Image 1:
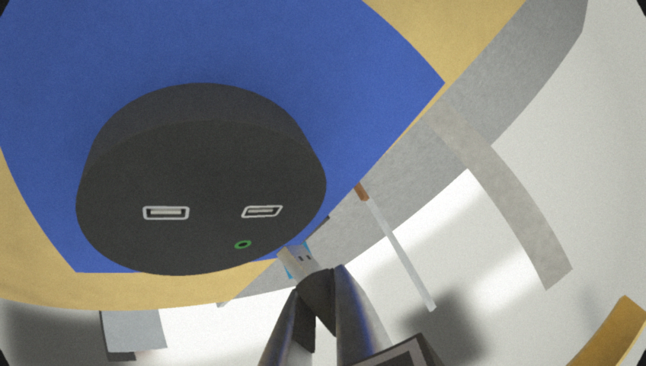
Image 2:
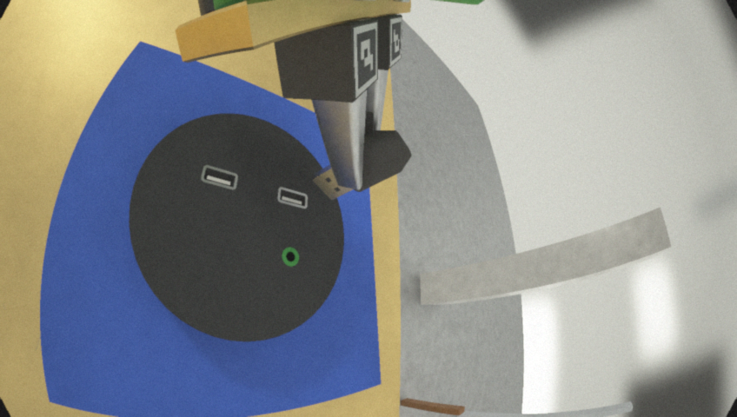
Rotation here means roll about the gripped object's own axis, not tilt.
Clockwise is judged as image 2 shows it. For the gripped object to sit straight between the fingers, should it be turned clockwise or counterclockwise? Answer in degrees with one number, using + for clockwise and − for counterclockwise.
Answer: 5

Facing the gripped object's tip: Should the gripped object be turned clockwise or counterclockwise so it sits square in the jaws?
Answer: Counterclockwise
